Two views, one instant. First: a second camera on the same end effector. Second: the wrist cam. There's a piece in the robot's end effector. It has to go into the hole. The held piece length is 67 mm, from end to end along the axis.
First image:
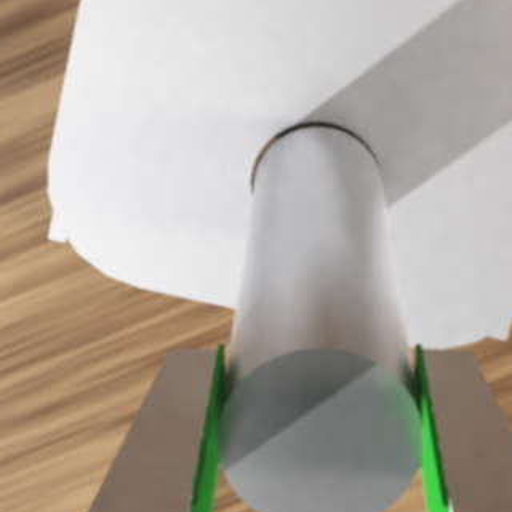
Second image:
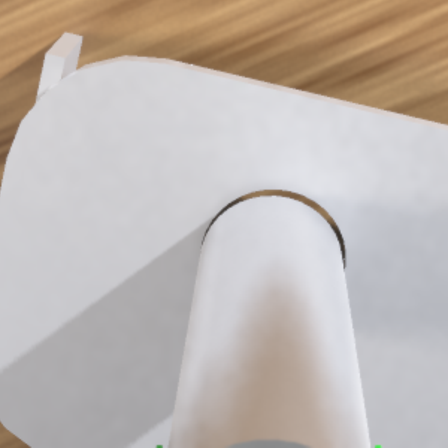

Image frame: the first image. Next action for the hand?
It's lined up and straight, so slide it straight in.
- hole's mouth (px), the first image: (316, 183)
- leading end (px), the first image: (318, 187)
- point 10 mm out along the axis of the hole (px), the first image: (315, 208)
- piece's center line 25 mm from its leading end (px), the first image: (318, 256)
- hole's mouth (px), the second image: (273, 259)
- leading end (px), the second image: (270, 263)
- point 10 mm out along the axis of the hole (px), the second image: (273, 285)
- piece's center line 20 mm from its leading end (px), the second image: (270, 322)
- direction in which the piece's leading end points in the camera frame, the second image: [0.01, -0.20, 0.98]
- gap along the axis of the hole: 1.8 mm
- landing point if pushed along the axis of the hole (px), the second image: (270, 259)
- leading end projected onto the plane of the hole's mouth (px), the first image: (318, 183)
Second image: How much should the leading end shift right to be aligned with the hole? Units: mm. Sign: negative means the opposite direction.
0.3
